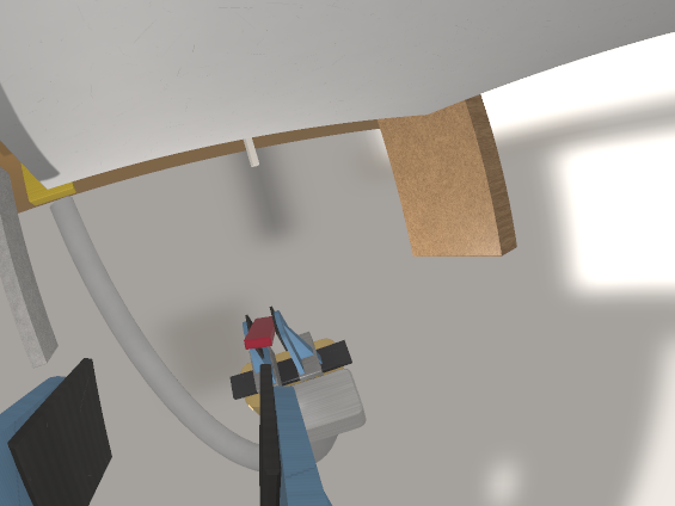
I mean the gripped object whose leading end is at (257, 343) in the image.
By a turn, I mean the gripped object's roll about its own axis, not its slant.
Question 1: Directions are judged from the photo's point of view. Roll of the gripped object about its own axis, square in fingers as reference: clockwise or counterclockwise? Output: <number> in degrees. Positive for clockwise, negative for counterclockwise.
11
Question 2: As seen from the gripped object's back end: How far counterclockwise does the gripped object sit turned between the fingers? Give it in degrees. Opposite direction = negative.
11
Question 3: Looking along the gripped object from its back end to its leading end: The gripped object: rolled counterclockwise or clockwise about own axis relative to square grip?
Counterclockwise
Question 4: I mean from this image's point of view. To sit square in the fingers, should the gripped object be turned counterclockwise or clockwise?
Counterclockwise
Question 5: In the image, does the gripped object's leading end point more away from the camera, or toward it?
Toward
